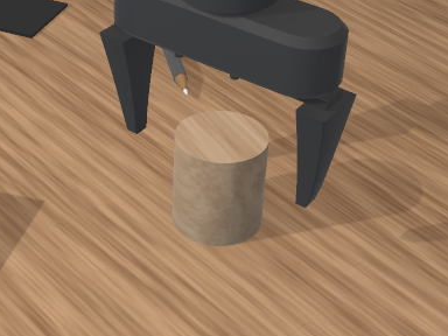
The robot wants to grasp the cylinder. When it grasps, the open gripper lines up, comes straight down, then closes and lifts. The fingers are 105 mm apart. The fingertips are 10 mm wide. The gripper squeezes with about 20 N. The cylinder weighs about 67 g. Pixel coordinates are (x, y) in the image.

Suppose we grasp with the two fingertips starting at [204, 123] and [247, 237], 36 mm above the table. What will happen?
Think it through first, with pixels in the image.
Way in: clear.
The fingers overlap it by 20 mm from their tips.
Width at the pads: 50 mm
Once gripped, the pads press on it head-on.
Weight: about 67 g
Center of mass: [219, 177], 0 mm horizontally from the middle of where it's gripped
The pads can hold that.
Answer: It's held firmly, and lifts cleanly.
